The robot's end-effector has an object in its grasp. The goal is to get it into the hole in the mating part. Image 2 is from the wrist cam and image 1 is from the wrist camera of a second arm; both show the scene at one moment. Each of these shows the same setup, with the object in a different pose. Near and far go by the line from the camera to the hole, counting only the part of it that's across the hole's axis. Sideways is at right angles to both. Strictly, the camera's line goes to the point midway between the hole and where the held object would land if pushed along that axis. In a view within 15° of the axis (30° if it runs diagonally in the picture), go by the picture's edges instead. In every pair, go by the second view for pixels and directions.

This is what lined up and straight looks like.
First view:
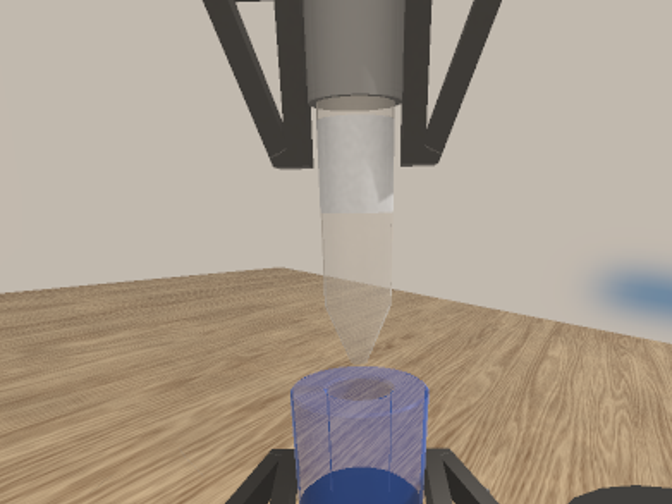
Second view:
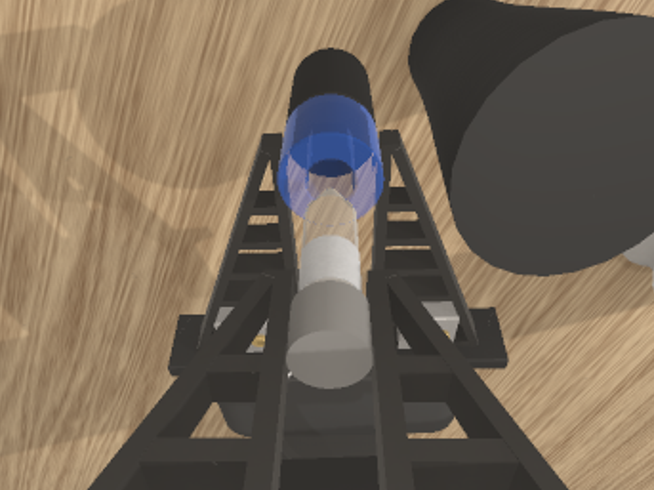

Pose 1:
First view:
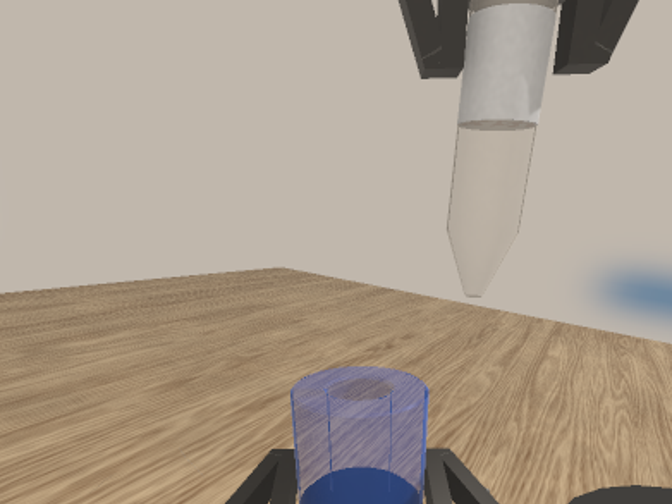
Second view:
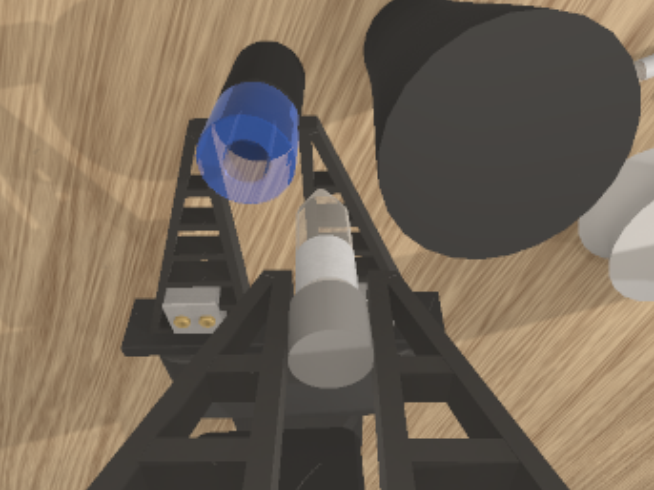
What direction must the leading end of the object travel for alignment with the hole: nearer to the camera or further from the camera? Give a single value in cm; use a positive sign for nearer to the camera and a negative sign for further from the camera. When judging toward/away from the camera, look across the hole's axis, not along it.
-0.3
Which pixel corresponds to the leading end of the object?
[320, 194]
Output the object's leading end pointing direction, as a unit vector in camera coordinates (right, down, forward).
[-0.05, -0.61, 0.79]
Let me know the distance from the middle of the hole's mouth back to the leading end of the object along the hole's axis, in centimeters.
1.3 cm

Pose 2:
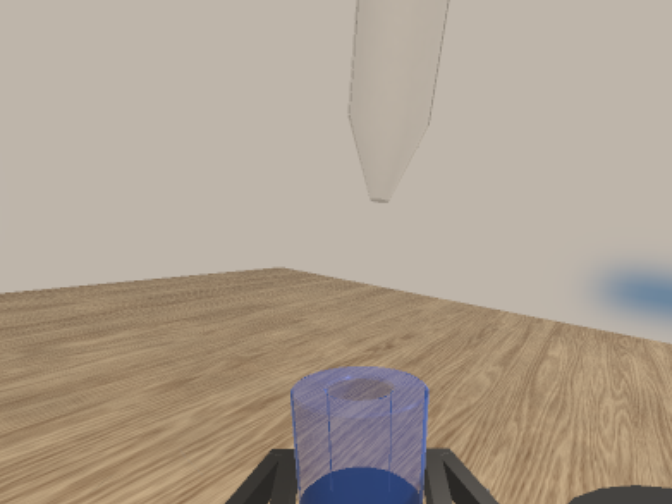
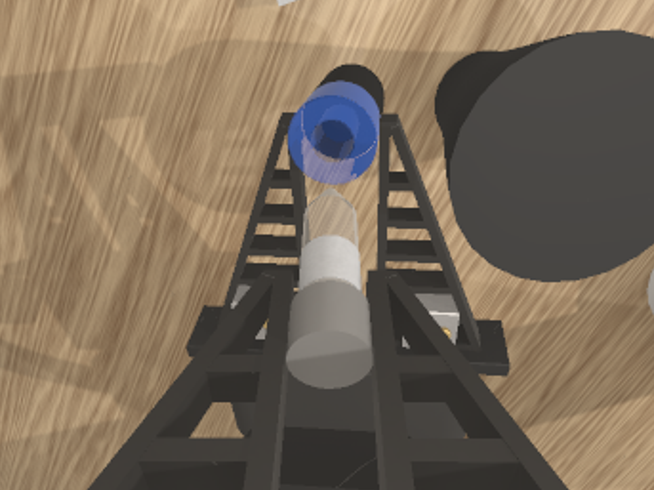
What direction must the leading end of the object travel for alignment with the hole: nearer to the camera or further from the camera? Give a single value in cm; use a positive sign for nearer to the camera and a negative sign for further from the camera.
0.2
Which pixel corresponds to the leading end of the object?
[330, 193]
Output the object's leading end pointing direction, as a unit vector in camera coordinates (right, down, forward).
[0.00, -0.61, 0.79]
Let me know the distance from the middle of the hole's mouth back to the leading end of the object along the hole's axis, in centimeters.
2.5 cm

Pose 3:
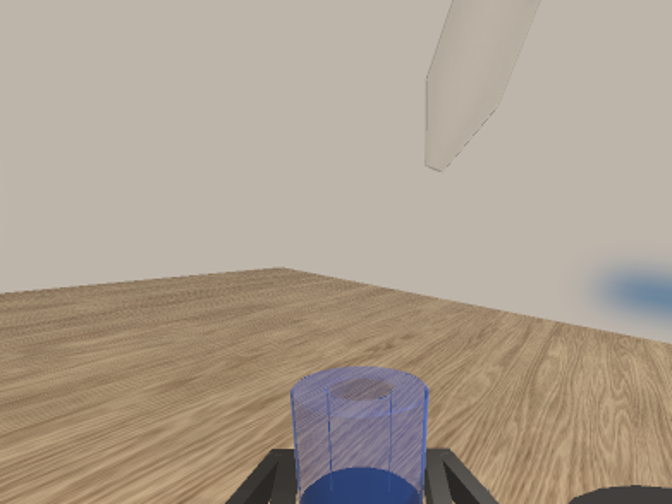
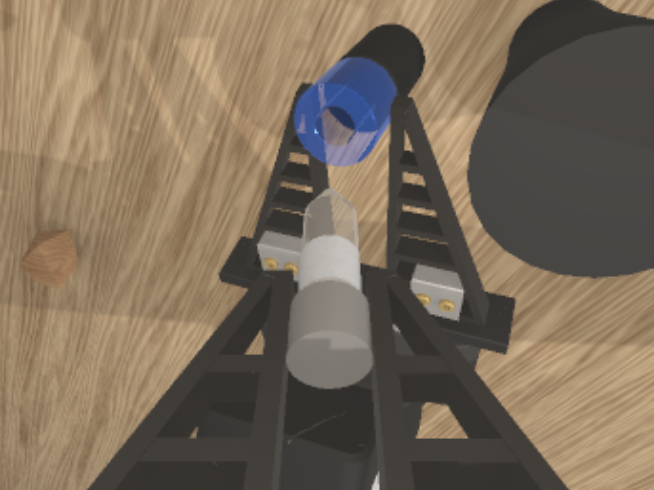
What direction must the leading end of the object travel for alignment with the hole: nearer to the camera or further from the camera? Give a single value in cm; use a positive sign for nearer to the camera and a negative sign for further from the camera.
-0.6
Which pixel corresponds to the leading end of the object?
[330, 193]
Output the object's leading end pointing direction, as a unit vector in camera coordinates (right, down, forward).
[0.00, -0.61, 0.79]
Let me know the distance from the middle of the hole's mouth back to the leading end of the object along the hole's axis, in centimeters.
2.9 cm

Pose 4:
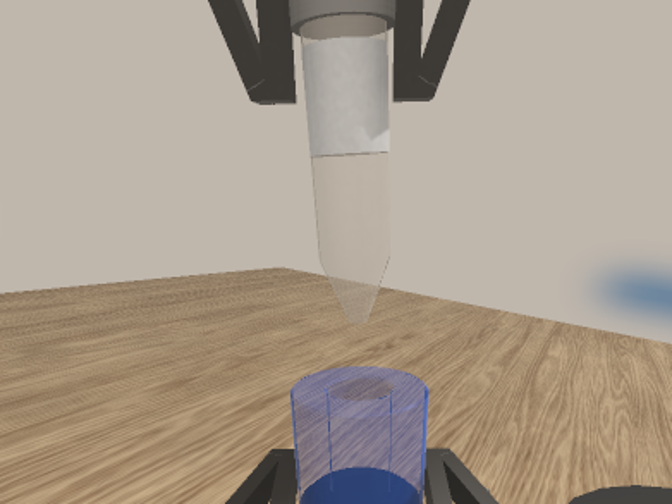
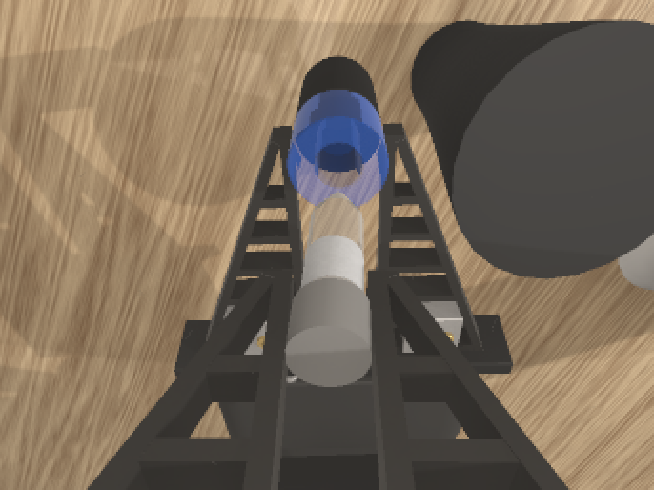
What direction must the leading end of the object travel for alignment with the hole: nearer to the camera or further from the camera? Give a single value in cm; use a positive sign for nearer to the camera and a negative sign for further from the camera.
0.2
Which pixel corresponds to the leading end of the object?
[338, 197]
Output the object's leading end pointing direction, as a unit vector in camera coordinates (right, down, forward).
[0.04, -0.58, 0.81]
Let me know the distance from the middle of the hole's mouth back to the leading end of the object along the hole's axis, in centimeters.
1.0 cm
